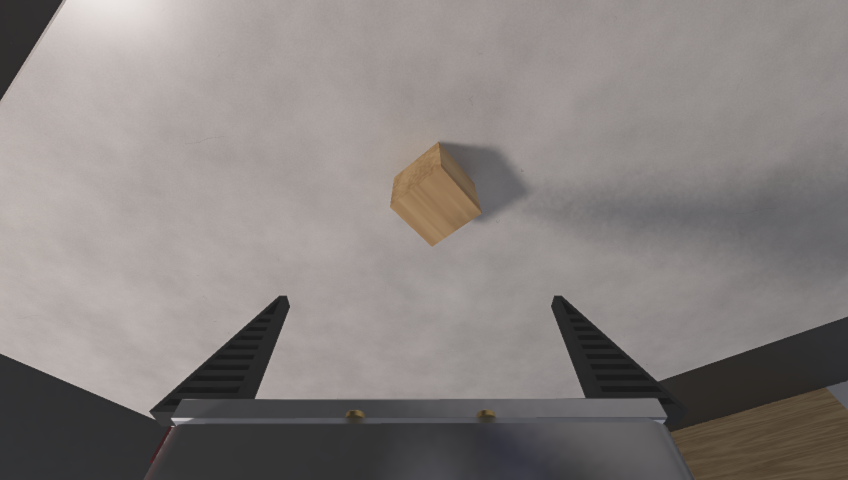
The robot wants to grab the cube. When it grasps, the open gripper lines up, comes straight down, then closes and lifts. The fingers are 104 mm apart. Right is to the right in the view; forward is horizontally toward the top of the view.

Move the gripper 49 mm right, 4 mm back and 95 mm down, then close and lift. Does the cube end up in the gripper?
No.
